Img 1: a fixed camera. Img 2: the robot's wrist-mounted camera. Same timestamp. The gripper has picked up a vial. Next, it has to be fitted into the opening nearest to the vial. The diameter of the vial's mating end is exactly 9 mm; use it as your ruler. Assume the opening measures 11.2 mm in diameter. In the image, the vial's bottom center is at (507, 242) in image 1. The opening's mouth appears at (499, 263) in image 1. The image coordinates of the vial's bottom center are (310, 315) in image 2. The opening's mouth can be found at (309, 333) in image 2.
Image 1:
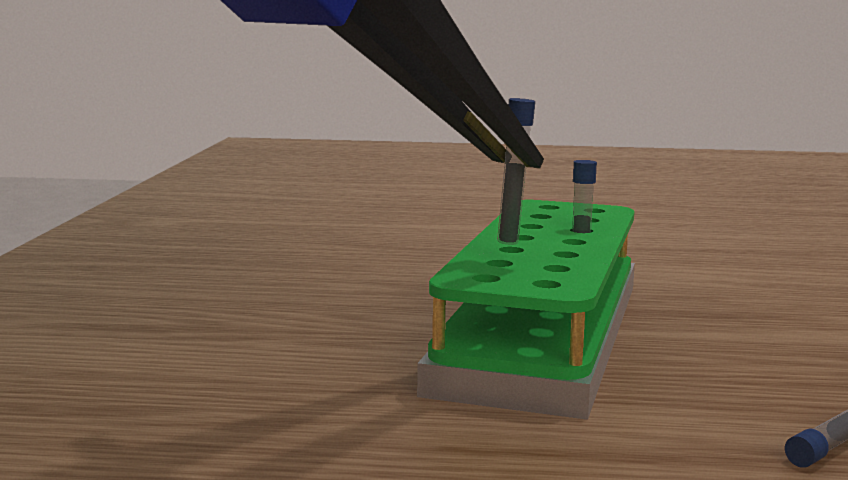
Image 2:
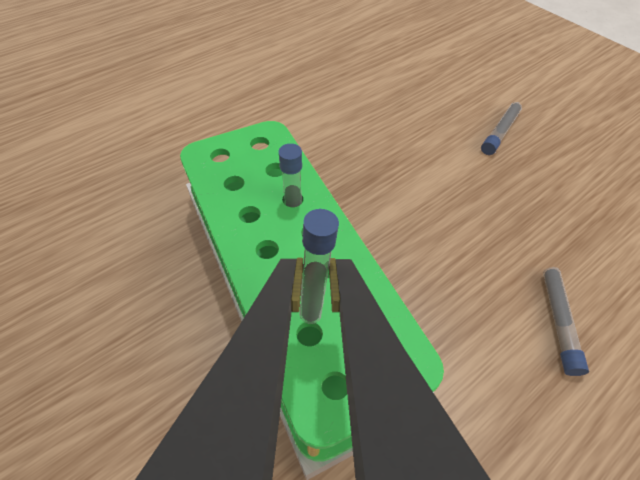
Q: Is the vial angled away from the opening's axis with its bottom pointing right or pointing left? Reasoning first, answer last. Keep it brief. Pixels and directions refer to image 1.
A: Bottom at (507, 242)
50 mm back along its center line: (519, 123)
If it were straight, that would be at (511, 122)
The difference has a component of 7.9 px right
At about 2.48 px/mm, that's 7.9 / 2.48 = 3.2 mm
Its upper end leans asin(3.2 / 50) = 4° that way, so its bottom points left
So: Left
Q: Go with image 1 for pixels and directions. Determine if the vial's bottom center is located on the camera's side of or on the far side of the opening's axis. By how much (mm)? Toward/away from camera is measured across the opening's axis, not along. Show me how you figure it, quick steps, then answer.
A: Image 1: bottom at (507, 242), opening at (499, 263)
Image 2: bottom at (310, 315), opening at (309, 333)
Let g be the gap along the axis, d the offset away from image 1's camera, and s the offset to the right in image 1
s ≈ 3.0 mm
In image 1 it looks 8.9 mm out along the axis: 0.97 g + 0.26 d = 8.9
In image 2 it looks 7.5 mm out along the axis: 0.41 g + 0.74 d + 0.54 s = 7.5
Solving: g = 8.3 mm, d = 3.4 mm
So: Far side, 3.4 mm
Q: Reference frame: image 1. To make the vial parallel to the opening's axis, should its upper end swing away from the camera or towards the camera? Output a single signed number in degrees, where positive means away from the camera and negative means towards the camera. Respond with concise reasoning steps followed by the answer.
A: If it were straight, the vial would be seen about 76° from end-on
It's seen about 75° from end-on
Its upper end leans 76 - 75 = 1° towards the camera, so its bottom points away from the camera
So: 1
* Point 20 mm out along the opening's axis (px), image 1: (501, 216)
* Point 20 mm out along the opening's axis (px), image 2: (309, 312)
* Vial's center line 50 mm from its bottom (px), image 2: (319, 241)
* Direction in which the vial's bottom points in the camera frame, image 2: [-0.07, 0.61, 0.79]
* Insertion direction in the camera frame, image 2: [-0.01, 0.59, 0.81]
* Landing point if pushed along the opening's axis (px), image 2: (310, 323)
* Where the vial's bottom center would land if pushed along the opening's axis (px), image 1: (506, 261)
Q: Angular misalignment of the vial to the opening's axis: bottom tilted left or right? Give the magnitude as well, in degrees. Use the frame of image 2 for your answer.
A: Left, 3°
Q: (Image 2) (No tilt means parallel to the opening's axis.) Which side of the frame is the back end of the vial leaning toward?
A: Right
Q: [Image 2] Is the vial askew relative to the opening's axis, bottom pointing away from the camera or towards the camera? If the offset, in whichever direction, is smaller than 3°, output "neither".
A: neither
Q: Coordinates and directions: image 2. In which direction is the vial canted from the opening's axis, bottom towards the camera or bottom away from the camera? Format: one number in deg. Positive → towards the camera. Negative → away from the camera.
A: 1
